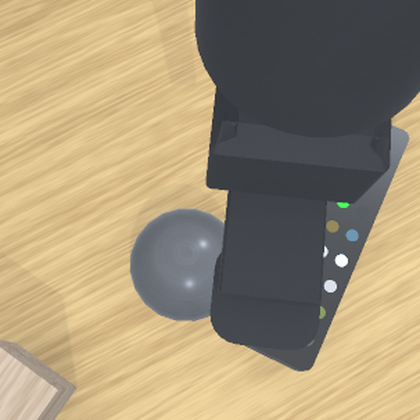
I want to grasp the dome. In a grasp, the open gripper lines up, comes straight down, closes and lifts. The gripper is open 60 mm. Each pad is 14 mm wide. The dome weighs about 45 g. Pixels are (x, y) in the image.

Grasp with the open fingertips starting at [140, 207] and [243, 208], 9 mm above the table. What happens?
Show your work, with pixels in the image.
Way in: clear.
The fingers overlap it by 12 mm from their tips.
They only catch its edge, so the first finger pushes it aside.
Answer: A finger catches its edge, and pushes it aside.
